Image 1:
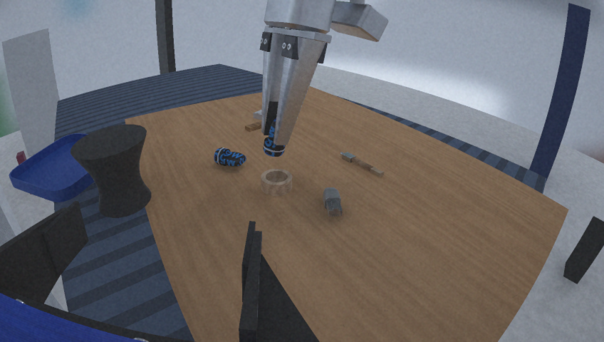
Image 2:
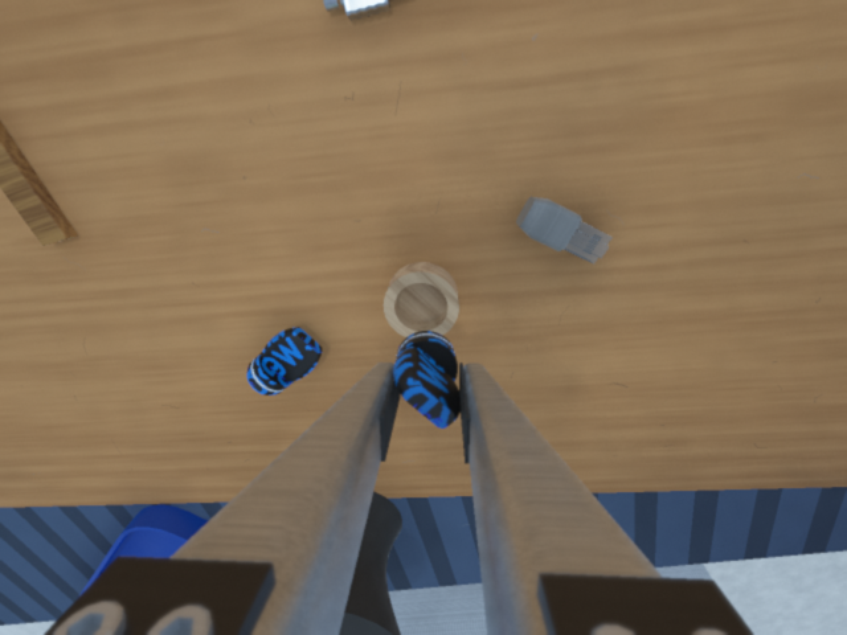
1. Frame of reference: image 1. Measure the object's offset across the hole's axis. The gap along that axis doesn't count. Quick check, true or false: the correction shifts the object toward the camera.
False
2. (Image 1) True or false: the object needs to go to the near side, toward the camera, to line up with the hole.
False
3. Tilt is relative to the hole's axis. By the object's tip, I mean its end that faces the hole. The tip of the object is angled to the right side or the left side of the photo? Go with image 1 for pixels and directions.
It is angled to the left side.
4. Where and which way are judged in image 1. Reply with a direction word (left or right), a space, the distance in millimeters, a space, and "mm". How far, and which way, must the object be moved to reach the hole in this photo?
right 3.0 mm
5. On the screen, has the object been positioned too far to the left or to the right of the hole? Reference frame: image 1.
It has been positioned too far to the left.
